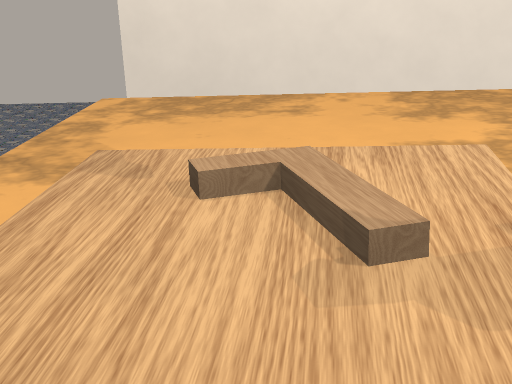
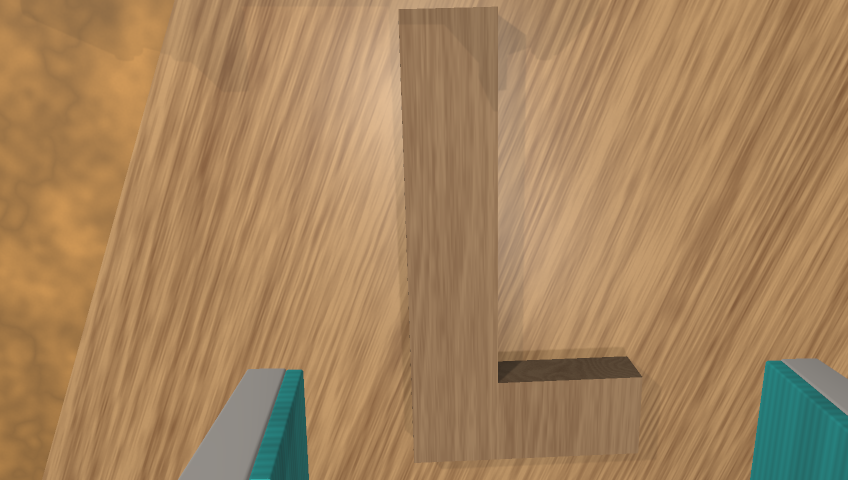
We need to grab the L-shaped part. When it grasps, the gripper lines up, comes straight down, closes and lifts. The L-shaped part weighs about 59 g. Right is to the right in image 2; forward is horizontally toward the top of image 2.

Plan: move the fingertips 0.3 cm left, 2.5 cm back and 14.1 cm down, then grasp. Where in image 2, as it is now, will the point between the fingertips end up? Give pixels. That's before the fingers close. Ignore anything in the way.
(444, 279)

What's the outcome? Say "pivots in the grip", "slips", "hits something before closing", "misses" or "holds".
holds
